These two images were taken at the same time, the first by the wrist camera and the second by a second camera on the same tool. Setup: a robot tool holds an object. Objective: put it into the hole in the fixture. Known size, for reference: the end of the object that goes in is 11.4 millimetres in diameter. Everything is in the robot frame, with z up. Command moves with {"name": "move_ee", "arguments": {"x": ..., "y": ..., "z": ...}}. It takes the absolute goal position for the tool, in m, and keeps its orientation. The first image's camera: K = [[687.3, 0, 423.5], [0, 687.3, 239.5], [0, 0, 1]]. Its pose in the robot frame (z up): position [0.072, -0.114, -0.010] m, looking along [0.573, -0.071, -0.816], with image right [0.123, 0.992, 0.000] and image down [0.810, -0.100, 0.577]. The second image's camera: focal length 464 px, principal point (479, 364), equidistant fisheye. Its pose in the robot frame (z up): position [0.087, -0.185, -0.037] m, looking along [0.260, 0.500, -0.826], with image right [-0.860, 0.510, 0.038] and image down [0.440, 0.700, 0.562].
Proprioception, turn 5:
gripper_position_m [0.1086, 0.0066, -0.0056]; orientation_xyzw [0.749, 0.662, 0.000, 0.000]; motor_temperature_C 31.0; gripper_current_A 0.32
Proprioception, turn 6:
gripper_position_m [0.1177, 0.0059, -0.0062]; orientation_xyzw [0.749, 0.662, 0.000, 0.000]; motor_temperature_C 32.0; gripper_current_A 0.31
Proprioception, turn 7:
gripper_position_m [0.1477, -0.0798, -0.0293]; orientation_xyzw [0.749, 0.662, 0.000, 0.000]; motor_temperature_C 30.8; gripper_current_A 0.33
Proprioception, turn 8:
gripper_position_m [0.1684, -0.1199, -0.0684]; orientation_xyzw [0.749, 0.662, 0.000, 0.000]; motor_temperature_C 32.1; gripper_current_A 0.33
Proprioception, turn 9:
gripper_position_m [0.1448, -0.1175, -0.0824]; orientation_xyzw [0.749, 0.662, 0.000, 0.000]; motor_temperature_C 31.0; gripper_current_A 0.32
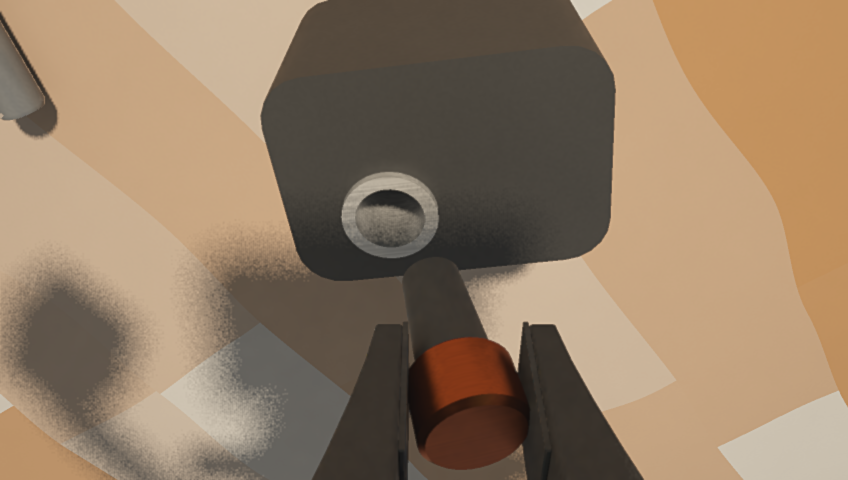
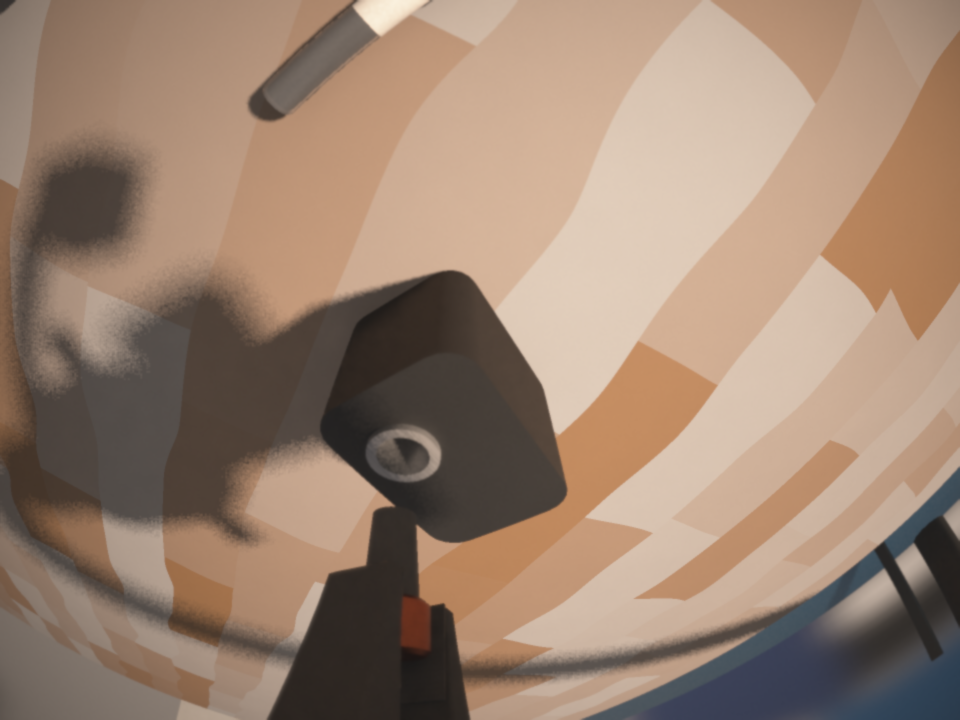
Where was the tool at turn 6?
[0.1177, 0.0059, -0.0062]

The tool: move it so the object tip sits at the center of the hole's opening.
{"name": "move_ee", "arguments": {"x": 0.1386, "y": -0.1238, "z": -0.0924}}
